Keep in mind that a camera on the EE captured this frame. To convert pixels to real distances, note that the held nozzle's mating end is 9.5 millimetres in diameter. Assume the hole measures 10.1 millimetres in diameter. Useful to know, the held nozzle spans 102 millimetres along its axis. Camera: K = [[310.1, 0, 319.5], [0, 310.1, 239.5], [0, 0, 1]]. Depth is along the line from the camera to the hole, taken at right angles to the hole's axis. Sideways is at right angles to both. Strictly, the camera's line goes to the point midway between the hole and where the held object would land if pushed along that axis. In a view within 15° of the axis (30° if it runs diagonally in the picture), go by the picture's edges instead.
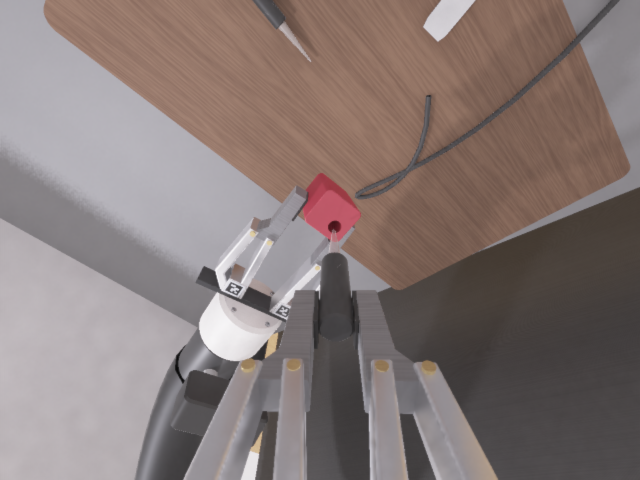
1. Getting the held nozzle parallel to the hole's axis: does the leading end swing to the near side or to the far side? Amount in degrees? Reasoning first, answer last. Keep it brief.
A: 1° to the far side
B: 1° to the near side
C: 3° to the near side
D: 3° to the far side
Leading end at (333, 230)
50 mm back along its center line: (334, 266)
If it were straight, that would be at (348, 266)
The difference has a component of 4.4 px to the near side
At about 1.49 px/mm, that's 4.4 / 1.49 = 3.0 mm
Its tail end leans asin(3.0 / 50) = 3° that way, so its leading end points to the far side
Answer: C
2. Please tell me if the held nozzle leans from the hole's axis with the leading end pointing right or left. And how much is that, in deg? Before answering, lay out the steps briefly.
Leading end at (333, 230)
50 mm back along its center line: (334, 266)
If it were straight, that would be at (348, 266)
The difference has a component of 12.5 px left
At about 1.76 px/mm, that's 12.5 / 1.76 = 7.1 mm
Its tail end leans asin(7.1 / 50) = 8° that way, so its leading end points right
Answer: 8° right
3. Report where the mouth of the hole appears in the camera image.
(334, 226)
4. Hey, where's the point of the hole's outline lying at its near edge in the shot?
(332, 221)
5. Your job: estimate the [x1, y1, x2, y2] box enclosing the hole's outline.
[327, 220, 341, 233]
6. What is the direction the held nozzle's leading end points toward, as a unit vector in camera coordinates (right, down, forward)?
[0.03, -0.43, 0.90]
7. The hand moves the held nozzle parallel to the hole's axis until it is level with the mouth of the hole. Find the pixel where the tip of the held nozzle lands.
(332, 228)
